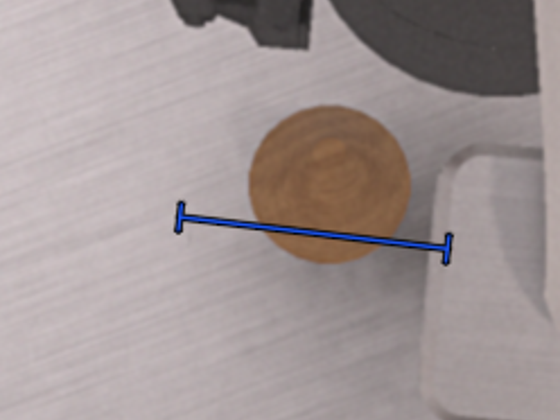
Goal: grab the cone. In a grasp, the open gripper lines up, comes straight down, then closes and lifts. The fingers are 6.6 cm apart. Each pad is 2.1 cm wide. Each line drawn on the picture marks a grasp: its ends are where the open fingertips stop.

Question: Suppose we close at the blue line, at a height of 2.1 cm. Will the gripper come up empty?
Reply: Yes.
